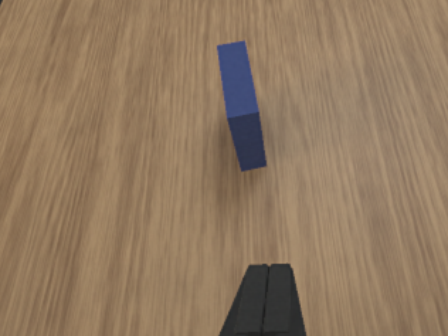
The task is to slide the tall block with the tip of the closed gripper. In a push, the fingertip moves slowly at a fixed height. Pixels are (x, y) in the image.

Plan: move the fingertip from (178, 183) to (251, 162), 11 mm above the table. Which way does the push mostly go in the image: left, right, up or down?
right

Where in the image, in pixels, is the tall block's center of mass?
(243, 108)

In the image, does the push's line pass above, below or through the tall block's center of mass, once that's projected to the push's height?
Below it

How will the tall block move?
It slides, and turns counterclockwise by about 20° (seen from above).
